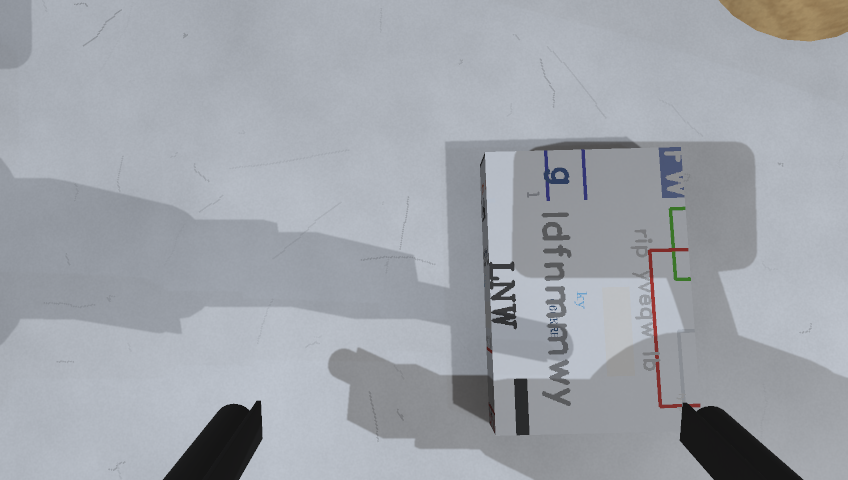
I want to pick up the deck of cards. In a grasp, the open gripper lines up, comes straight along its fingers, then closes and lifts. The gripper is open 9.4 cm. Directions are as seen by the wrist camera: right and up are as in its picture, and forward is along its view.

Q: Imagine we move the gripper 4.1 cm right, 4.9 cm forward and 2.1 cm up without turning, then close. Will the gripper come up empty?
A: No

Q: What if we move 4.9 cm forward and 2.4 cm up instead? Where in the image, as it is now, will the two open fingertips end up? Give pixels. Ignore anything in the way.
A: (307, 292) and (608, 293)

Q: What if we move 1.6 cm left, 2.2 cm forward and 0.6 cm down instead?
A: (224, 416) and (580, 418)

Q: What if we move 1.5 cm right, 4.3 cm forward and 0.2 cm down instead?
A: (351, 379) and (663, 380)

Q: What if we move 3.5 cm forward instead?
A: (297, 380) and (624, 381)
